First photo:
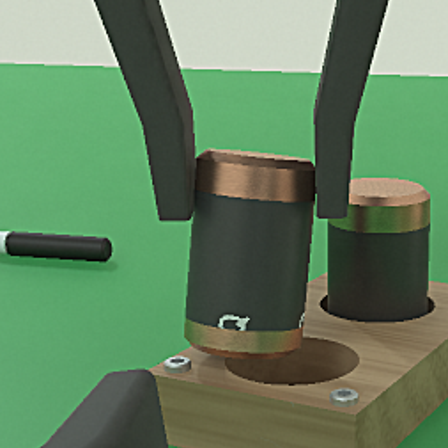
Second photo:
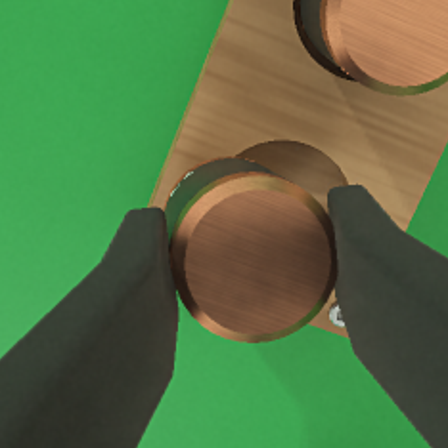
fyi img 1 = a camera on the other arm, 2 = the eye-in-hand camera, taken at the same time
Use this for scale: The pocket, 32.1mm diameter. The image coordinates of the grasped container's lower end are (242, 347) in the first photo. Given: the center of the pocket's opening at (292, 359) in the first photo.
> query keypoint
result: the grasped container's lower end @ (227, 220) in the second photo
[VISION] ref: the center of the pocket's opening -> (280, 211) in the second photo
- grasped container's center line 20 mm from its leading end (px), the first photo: (249, 264)
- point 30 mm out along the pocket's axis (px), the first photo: (291, 238)
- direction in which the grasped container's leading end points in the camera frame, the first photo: [-0.11, 0.98, 0.16]
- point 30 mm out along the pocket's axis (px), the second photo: (296, 259)
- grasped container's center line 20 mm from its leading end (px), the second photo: (238, 235)
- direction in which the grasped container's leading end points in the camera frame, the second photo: [-0.16, -0.09, 0.98]
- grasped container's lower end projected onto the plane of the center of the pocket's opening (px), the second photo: (226, 216)
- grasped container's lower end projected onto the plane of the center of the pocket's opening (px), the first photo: (242, 359)

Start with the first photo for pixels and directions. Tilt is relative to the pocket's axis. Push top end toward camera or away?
toward

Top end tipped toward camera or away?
away

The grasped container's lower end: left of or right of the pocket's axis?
left

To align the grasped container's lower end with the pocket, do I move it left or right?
right
